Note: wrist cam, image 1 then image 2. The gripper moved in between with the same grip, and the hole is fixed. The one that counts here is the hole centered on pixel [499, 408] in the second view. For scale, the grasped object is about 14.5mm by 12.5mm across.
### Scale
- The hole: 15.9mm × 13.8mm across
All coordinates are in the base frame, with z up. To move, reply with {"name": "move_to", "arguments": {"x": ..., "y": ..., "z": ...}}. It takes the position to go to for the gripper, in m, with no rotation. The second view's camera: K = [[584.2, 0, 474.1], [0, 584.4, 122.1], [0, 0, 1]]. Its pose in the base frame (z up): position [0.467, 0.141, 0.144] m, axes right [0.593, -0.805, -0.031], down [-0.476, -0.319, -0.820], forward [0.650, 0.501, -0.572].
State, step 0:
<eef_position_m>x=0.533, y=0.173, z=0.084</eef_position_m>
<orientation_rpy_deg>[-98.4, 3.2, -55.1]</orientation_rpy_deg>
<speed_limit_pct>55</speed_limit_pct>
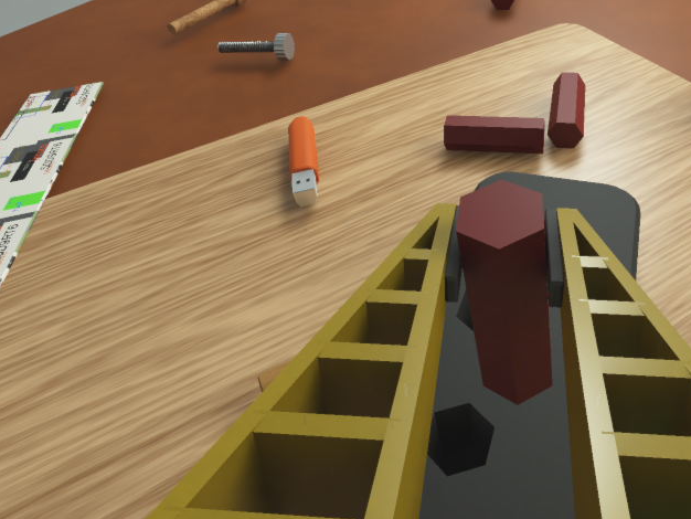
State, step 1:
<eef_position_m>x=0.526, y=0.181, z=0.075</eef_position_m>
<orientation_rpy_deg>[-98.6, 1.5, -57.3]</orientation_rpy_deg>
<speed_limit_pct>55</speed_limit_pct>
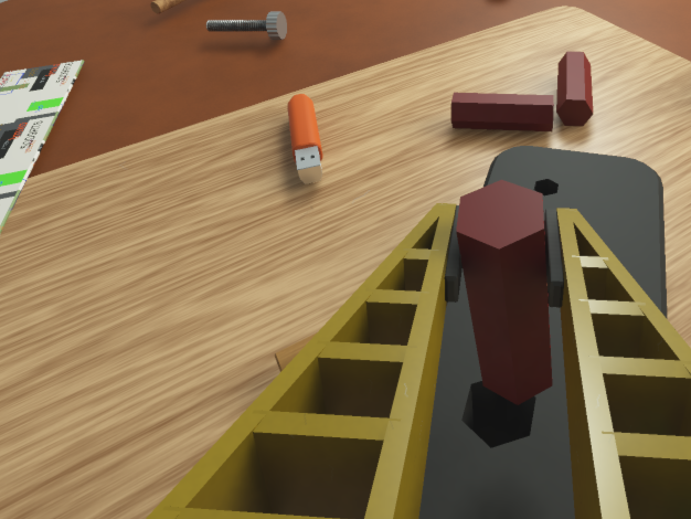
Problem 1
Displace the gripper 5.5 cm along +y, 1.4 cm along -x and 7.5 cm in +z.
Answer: {"name": "move_to", "arguments": {"x": 0.512, "y": 0.236, "z": 0.150}}
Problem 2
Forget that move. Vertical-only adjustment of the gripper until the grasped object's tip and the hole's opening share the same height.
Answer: {"name": "move_to", "arguments": {"x": 0.526, "y": 0.181, "z": 0.059}}
